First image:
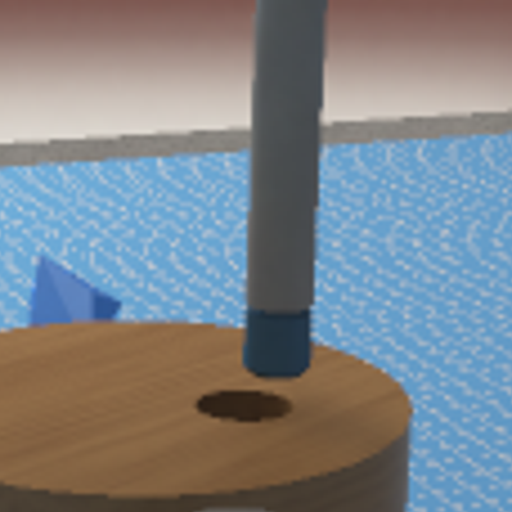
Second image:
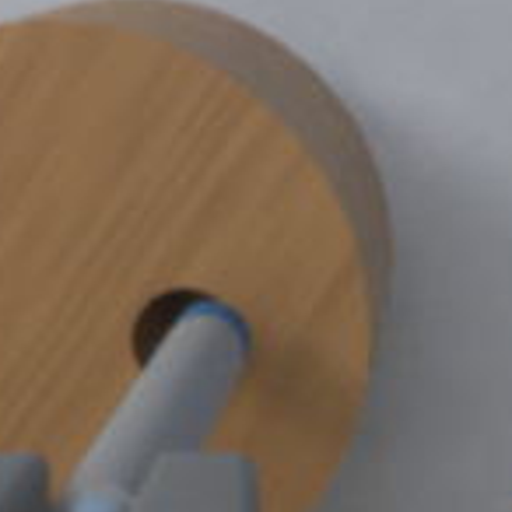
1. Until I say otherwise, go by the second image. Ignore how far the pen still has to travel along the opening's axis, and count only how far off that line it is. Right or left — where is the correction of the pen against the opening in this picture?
Left

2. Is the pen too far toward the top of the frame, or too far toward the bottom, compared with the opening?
Too far toward the top
